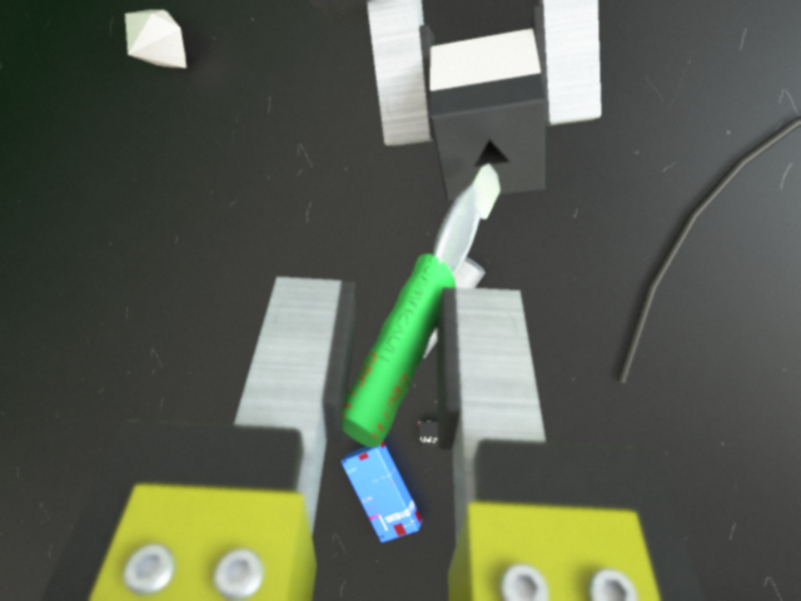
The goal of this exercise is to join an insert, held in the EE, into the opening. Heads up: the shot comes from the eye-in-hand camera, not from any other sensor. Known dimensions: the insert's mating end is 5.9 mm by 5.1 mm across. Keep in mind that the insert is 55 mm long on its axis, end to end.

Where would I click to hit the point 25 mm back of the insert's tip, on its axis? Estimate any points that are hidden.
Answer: [438, 271]
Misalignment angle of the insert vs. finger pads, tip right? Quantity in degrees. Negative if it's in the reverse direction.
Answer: 22
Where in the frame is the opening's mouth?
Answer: [491, 156]
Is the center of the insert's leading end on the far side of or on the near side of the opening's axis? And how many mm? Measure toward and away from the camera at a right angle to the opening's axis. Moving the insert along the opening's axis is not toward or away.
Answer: Near side, 0.8 mm
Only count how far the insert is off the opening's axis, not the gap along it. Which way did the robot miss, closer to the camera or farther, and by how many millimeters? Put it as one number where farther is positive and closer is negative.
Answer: -0.8 mm
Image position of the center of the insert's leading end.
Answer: [489, 170]
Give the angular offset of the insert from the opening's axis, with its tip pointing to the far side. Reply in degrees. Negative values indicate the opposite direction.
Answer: -1
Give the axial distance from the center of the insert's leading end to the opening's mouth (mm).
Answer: 4.9 mm
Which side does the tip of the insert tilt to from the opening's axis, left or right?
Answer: Right
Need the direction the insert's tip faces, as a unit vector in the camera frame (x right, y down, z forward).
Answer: [0.42, -0.79, 0.45]
